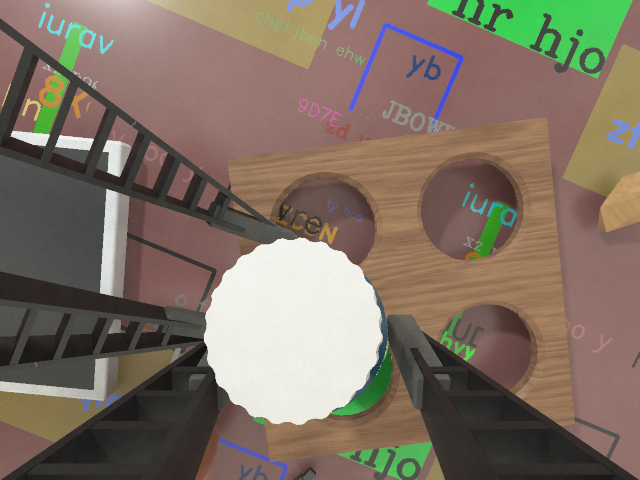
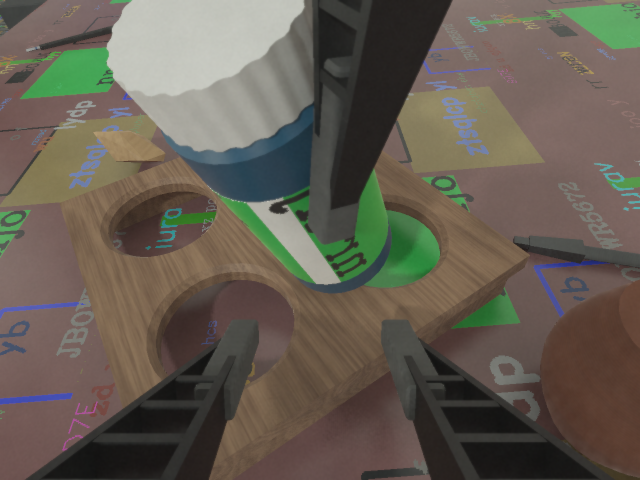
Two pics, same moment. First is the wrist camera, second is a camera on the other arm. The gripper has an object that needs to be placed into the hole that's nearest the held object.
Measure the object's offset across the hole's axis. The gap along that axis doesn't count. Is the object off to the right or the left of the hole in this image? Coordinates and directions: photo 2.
The left
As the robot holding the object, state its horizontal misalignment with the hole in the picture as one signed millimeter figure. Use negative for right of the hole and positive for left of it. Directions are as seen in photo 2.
+14.0 mm
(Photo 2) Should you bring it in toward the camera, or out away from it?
Out away from it
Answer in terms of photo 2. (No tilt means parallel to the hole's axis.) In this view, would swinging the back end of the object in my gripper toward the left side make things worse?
Yes
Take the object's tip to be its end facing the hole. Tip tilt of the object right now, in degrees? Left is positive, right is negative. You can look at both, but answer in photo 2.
-11°
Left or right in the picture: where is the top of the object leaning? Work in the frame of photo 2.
Left
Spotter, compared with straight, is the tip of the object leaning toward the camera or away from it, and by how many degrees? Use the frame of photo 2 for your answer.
Away from the camera, 19°
